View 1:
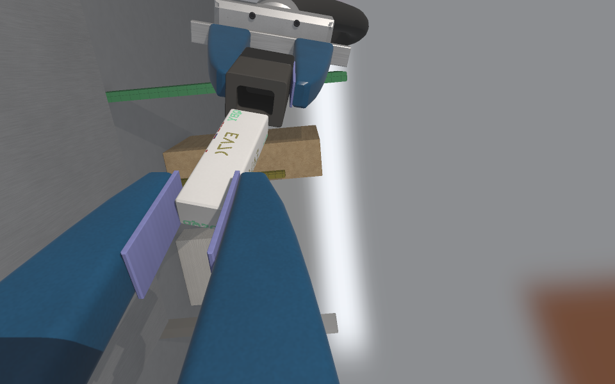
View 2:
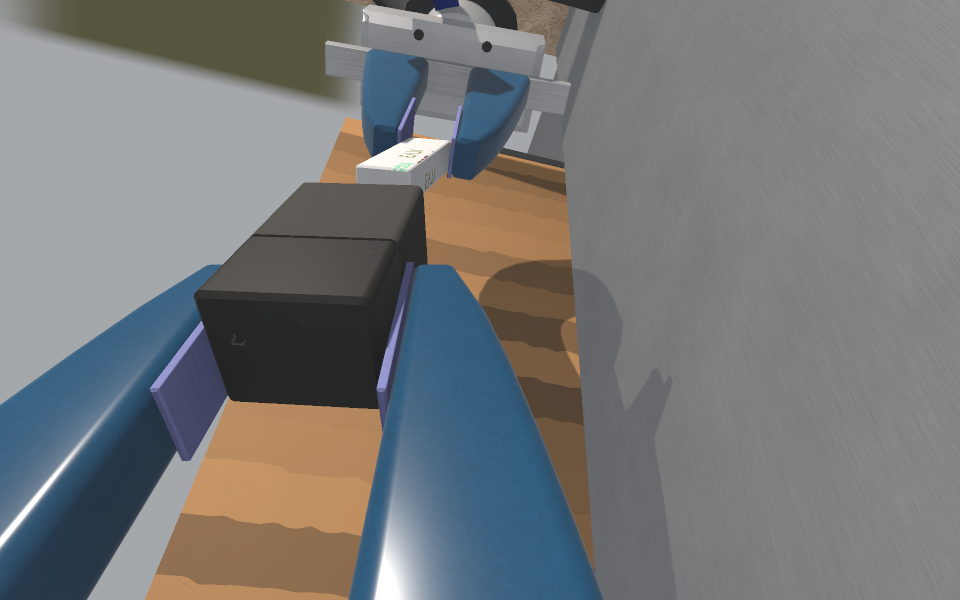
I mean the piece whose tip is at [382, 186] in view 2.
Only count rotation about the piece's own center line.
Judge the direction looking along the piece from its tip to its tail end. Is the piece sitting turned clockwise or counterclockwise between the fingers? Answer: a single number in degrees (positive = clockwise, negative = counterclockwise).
-6
